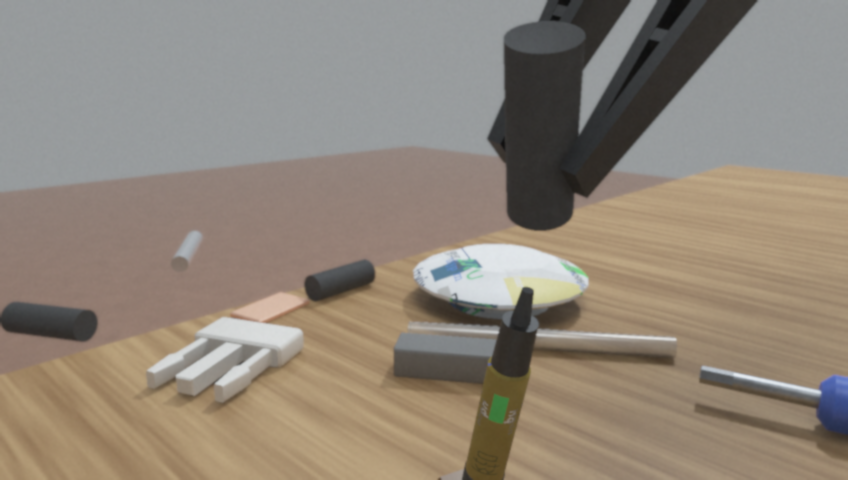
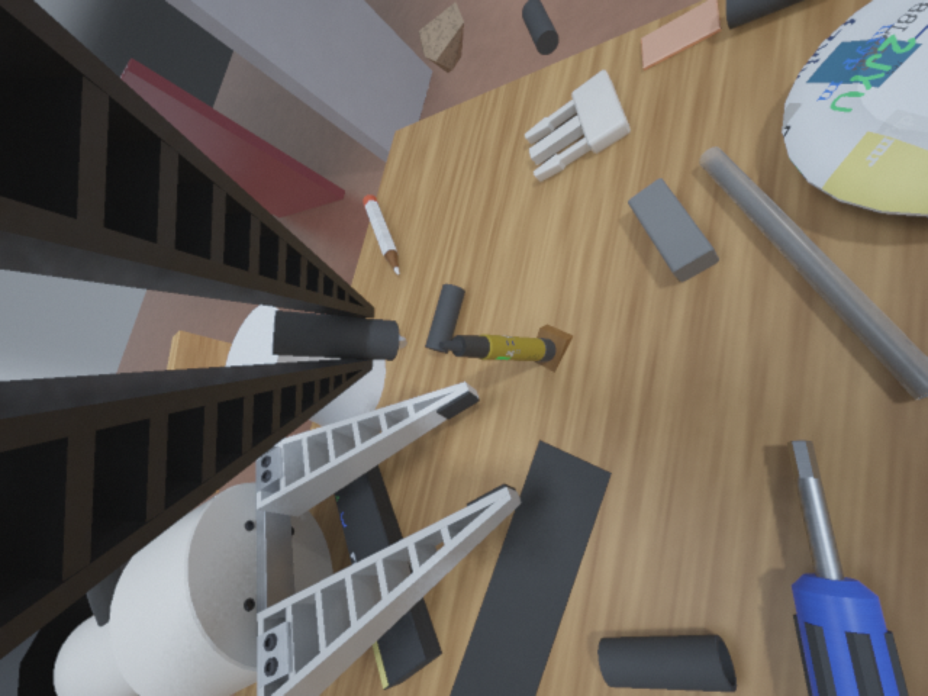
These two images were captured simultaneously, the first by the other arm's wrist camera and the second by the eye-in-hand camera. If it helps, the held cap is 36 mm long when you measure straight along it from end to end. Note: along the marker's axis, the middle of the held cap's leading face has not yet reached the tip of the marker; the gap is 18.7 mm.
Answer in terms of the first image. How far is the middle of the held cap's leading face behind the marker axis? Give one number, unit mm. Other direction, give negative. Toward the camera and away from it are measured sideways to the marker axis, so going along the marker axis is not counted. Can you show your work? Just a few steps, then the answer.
The first image: leading end at (539, 211), marker at (527, 289)
The second image: leading end at (393, 340), marker at (441, 345)
Let g be the gap along the axis, d the offset away from the first image's camera, and s the offset to the right in the first image
s ≈ -1.4 mm
In the first image it looks 15.6 mm out along the axis: 0.86 g + 0.5 d = 15.6
In the second image it looks 15.2 mm out along the axis: 0.76 g - 0.57 d - 0.3 s = 15.2
Solving: g = 18.7 mm, d = -1.0 mm
Answer: -1.0
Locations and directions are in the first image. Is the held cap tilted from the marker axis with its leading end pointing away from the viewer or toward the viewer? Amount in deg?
Away, 15°
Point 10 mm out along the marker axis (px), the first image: (537, 248)
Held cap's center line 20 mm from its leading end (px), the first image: (541, 121)
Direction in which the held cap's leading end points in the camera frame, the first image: [0.10, 0.76, 0.64]
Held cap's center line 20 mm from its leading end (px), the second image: (329, 336)
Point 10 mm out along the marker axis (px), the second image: (418, 344)
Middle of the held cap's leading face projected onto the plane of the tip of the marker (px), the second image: (438, 342)
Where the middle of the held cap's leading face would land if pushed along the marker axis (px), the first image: (521, 290)
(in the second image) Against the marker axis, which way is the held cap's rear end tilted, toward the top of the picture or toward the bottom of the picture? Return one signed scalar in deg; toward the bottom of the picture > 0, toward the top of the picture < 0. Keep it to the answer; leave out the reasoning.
-1
